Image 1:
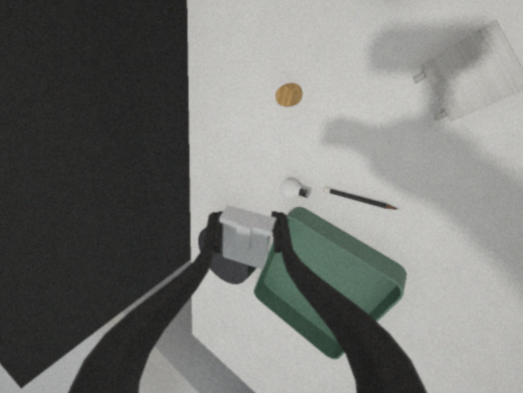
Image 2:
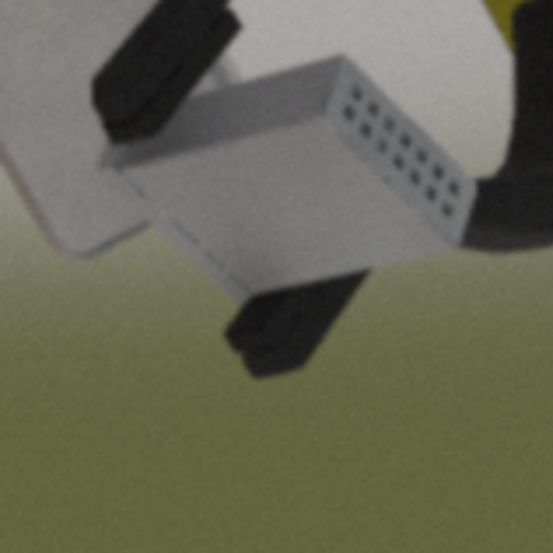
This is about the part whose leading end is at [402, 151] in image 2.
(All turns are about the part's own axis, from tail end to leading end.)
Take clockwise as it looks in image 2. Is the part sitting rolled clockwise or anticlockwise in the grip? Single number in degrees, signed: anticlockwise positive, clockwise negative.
18
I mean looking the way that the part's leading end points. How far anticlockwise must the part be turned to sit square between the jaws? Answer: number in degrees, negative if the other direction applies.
18
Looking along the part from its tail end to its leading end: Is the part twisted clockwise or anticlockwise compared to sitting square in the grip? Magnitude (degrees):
clockwise, 18 degrees
